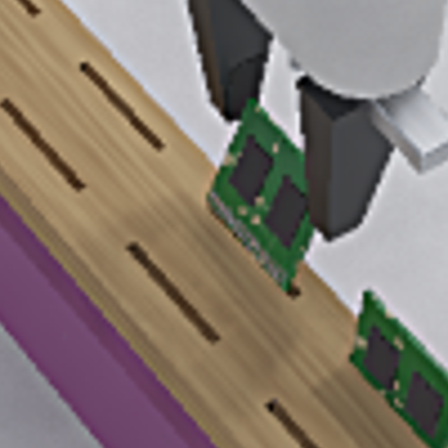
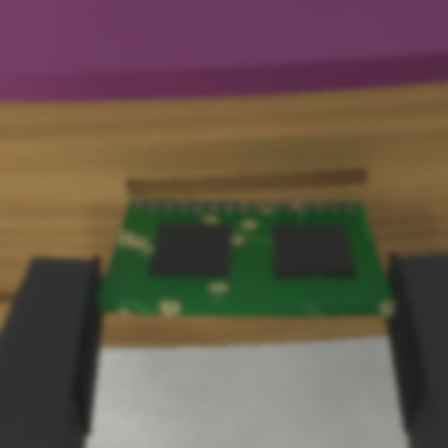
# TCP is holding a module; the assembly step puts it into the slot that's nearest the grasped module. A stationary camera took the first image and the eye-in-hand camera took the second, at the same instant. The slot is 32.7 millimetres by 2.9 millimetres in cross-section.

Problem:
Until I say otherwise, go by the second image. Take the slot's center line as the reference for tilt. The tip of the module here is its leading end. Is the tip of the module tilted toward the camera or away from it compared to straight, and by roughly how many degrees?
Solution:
Away from the camera, 19°

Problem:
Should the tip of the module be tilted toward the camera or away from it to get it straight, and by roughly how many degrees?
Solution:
Toward the camera, 19°

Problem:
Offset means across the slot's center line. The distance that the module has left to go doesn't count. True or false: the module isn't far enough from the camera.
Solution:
False

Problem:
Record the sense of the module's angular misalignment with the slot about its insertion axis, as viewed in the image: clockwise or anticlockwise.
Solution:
clockwise

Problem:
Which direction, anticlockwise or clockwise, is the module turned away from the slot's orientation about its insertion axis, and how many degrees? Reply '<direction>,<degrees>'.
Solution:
clockwise,3
